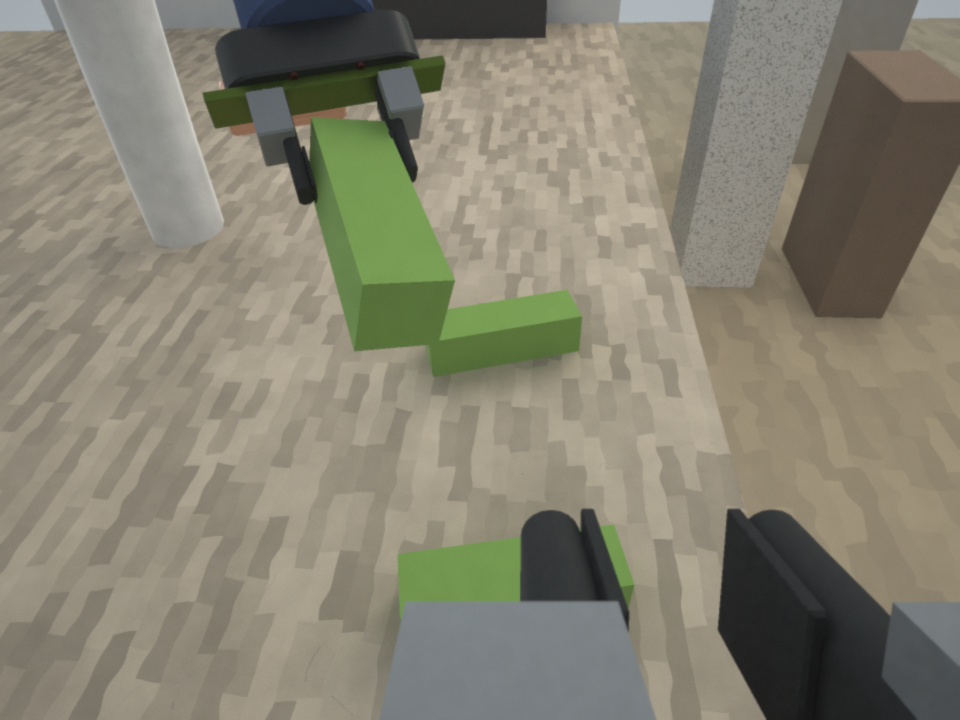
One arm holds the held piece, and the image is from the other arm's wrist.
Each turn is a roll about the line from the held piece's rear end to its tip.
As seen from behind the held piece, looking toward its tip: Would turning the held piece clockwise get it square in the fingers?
Yes
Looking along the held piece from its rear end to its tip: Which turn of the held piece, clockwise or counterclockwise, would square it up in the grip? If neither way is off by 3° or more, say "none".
Clockwise
